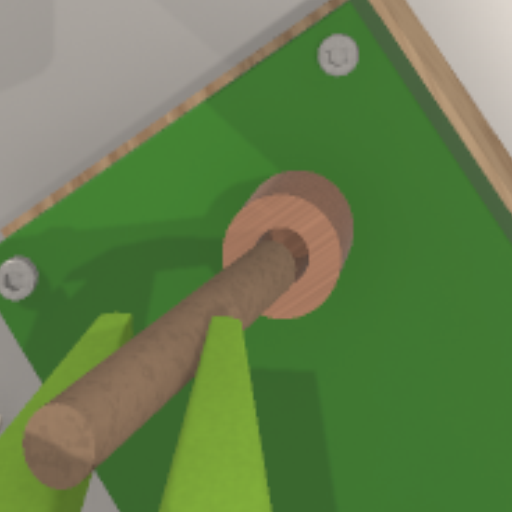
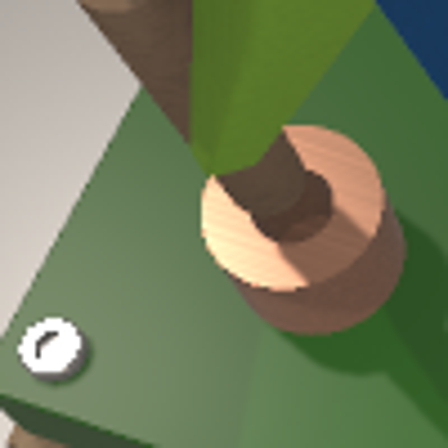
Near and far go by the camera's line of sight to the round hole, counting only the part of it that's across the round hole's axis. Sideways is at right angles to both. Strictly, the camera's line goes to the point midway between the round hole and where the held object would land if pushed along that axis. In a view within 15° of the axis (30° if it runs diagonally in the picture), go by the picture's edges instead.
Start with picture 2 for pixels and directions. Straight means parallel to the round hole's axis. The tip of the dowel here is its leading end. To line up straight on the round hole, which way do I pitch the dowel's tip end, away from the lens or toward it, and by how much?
Toward the lens, 8.9°
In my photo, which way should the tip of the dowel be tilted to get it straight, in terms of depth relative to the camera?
Toward the camera
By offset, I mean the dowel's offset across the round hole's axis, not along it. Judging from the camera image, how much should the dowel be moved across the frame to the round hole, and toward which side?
0.9 mm toward the right
